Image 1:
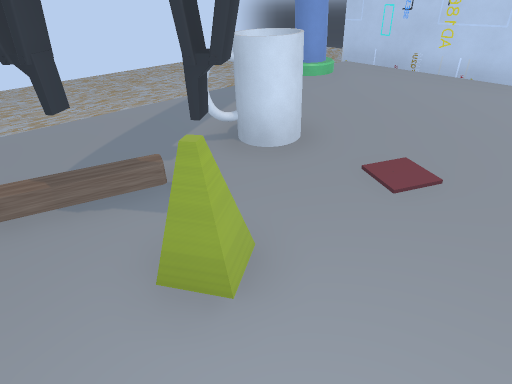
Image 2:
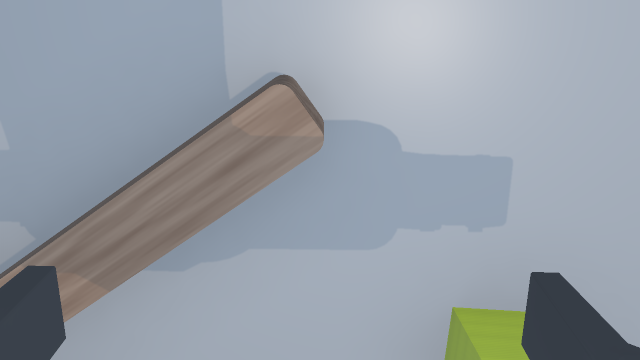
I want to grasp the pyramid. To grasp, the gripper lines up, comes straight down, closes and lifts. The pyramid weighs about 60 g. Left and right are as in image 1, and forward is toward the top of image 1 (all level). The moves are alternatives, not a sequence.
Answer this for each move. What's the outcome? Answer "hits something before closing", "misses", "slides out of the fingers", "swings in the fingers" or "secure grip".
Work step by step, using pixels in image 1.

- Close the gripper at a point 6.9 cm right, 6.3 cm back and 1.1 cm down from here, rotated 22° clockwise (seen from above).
Open fingertips: (154, 147) and (303, 190)
Their height above the table: 5.7 cm
Way in: clear.
The fingers overlap it by 1.4 cm from their tips.
They meet a corner or a slope.
That's too steep for friction to hold.
Answer: slides out of the fingers

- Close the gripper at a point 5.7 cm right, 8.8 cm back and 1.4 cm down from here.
Open fingertips: (95, 188) and (293, 203)
Their height above the table: 5.5 cm
Way in: clear.
The fingers overlap it by 2.5 cm from their tips.
Width at the pads: 1.9 cm
Once gripped, the pads press on it about 15° from head-on.
Weight: about 60 g
Center of mass: (204, 230), 0.7 cm horizontally from the middle of where it's gripped
The pads can hold that.
Answer: secure grip

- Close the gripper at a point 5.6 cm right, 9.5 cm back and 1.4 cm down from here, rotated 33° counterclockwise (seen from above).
Open fingertips: (64, 230) and (282, 180)
Their height above the table: 5.4 cm
Way in: clear.
The fingers overlap it by 2.3 cm from their tips.
They meet a corner or a slope.
That's too steep for friction to hold.
Answer: slides out of the fingers

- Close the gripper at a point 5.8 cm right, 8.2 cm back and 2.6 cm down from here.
Open fingertips: (109, 202) and (295, 218)
Their height above the table: 4.2 cm
Way in: clear.
The fingers overlap it by 3.7 cm from their tips.
Width at the pads: 2.5 cm
Once gripped, the pads press on it about 15° from head-on.
Weight: about 60 g
Center of mass: (204, 230), 0.5 cm horizontally from the middle of where it's gripped
The pads can hold that.
Answer: secure grip

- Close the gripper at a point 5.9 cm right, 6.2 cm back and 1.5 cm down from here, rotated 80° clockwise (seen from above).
Open fingertips: (183, 228) and (213, 137)
Their height above the table: 5.3 cm
Way in: clear.
The fingers overlap it by 2.6 cm from their tips.
Width at the pads: 2.2 cm
Once gripped, the pads press on it about 15° from head-on.
Weight: about 60 g
Center of mass: (204, 230), 0.0 cm horizontally from the middle of where it's gripped
The pads can hold that.
Answer: secure grip

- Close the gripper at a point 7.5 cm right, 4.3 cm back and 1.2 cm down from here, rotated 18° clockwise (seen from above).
Open fingertips: (166, 138) and (312, 167)
Their height above the table: 5.7 cm
Way in: clear.
Between the pads: nothing. They close 1.6 cm to the side of it.
Answer: misses
